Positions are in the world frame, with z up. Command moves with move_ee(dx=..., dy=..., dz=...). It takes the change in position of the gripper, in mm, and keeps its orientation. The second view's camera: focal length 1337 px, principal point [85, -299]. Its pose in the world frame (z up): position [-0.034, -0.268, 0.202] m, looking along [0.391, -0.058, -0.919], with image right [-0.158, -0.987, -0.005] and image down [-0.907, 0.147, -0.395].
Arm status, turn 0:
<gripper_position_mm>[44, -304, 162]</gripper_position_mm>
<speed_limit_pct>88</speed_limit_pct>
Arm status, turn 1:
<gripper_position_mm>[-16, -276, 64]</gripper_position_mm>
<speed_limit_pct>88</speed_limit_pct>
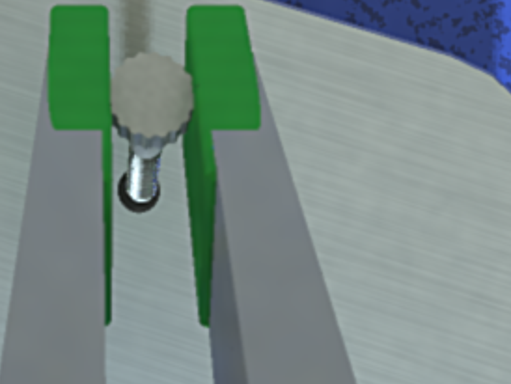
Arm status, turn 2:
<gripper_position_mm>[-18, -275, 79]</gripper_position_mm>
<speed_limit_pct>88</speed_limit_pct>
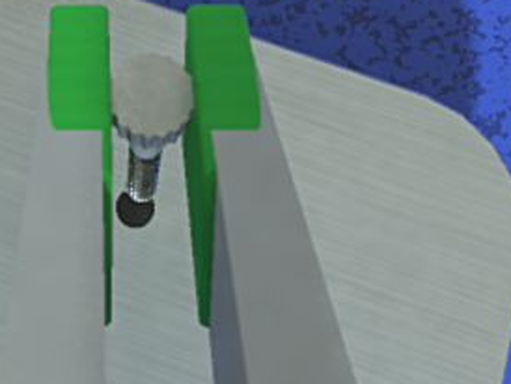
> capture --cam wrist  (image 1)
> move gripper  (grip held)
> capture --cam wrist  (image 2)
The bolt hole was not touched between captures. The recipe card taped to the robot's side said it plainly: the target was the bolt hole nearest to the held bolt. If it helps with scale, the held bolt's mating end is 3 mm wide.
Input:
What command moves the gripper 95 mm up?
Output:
move_ee(dx=0, dy=0, dz=95)

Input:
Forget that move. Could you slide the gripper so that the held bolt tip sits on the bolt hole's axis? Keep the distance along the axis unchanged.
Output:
move_ee(dx=-1, dy=0, dz=0)
